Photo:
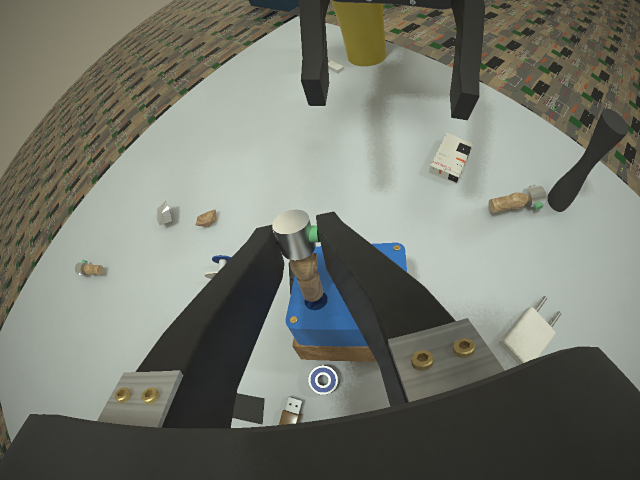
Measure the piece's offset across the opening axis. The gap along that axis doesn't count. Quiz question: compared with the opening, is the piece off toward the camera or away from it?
Away from it
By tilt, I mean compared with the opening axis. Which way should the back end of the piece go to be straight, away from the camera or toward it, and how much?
Toward the camera, 2 degrees.
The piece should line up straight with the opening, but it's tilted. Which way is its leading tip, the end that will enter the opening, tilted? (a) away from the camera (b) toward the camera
b
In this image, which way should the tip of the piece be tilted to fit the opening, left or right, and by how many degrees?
Right, 2 degrees
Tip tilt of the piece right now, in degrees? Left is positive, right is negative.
+2°
